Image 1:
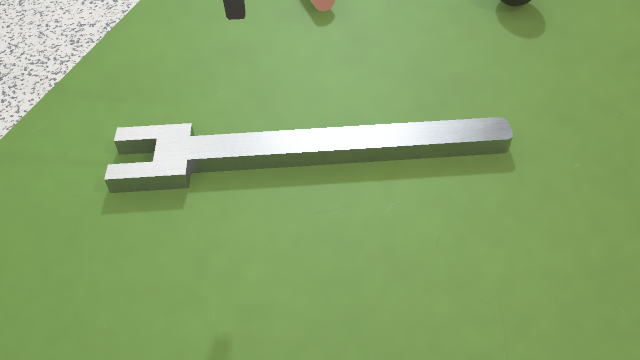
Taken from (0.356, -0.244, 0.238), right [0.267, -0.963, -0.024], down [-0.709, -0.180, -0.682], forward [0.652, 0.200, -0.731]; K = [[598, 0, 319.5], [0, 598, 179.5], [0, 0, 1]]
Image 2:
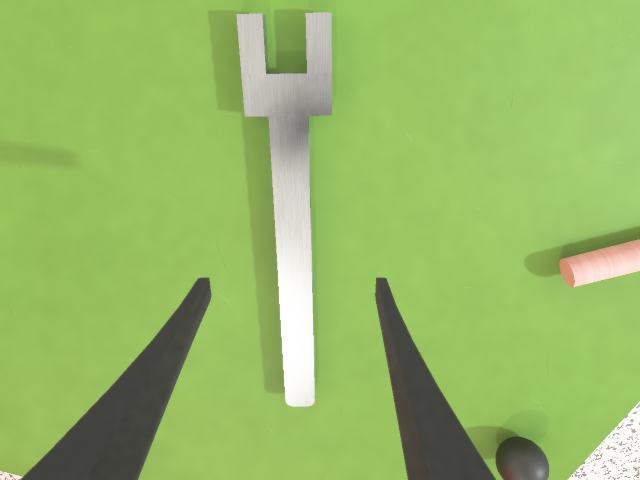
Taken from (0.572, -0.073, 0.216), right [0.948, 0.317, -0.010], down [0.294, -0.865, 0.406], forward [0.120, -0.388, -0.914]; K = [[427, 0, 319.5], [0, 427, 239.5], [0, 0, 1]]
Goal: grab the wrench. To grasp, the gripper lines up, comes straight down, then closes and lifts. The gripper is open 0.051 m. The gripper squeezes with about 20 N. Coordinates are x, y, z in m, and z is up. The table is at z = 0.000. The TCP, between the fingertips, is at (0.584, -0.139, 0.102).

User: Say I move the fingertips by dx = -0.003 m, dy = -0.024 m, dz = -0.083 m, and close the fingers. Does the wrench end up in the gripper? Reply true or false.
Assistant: false

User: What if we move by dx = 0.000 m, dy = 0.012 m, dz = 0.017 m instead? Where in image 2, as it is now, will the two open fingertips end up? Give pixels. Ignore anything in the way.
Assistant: (204, 281) and (399, 281)

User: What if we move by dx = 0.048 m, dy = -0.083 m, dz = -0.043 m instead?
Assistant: (291, 409) and (396, 409)

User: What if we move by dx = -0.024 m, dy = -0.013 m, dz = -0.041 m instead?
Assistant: (170, 245) and (297, 245)
